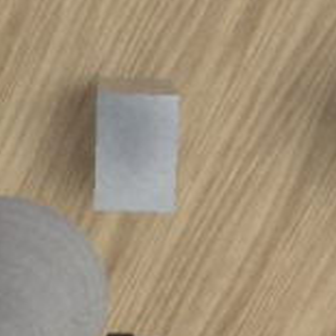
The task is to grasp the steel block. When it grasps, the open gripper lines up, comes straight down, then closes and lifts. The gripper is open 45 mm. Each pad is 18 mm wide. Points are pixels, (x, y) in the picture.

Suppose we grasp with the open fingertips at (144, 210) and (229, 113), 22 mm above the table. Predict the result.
A finger hits the steel block on the way in.
